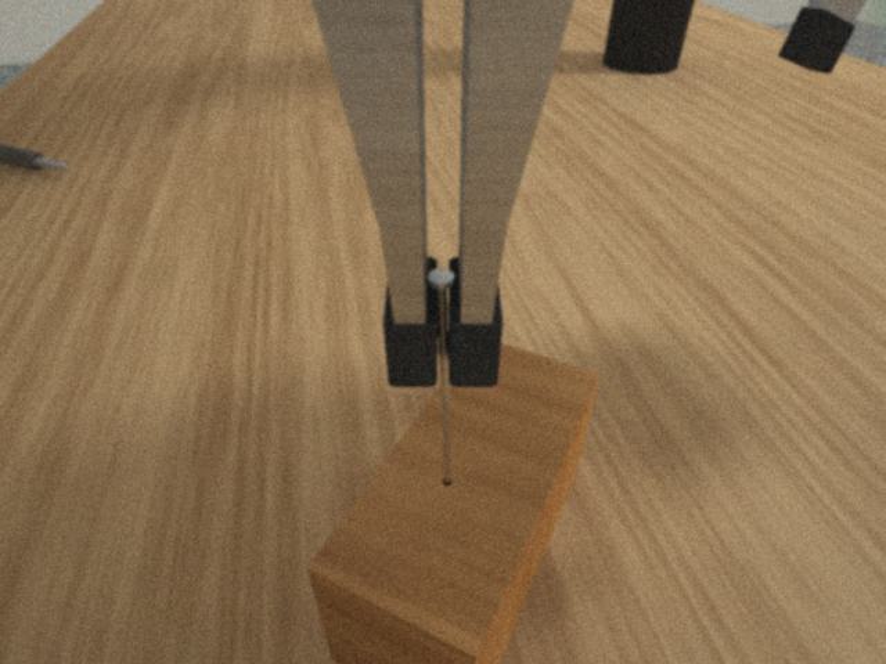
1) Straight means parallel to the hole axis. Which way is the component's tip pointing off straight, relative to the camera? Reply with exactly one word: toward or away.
away
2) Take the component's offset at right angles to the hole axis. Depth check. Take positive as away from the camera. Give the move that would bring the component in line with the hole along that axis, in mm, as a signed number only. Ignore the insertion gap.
+2.3
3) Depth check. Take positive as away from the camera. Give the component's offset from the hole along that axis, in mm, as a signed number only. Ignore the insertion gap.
-2.3
